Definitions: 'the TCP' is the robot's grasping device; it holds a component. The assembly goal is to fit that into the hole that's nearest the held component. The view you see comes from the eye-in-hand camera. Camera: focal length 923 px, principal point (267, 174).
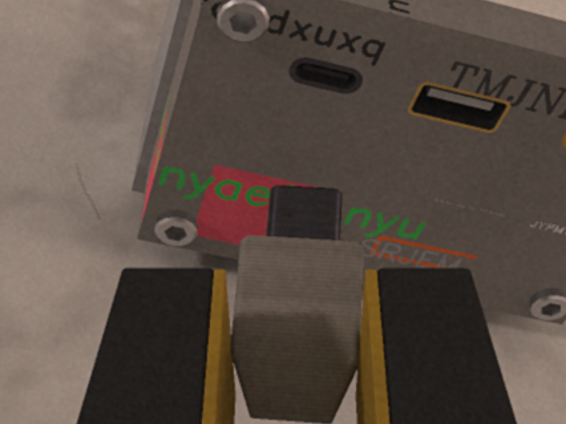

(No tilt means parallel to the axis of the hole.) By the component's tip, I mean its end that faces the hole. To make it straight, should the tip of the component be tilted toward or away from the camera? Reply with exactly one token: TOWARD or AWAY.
AWAY
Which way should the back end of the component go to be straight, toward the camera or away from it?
Toward the camera, by 21°.
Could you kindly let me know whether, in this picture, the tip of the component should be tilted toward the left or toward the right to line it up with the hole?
The tip should be tilted toward the left.
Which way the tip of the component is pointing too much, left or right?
It points too much to the right.
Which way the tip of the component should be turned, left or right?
It should be turned to the left.
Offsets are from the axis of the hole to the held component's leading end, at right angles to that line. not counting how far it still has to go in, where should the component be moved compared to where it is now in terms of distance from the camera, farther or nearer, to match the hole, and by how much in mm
farther, 3.6 mm
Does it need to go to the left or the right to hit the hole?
right
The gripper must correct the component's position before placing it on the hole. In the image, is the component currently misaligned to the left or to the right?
To the left
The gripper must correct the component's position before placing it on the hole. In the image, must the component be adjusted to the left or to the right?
To the right
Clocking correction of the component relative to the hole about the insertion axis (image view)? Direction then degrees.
CW 17 deg
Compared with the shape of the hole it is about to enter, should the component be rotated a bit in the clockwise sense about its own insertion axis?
Yes
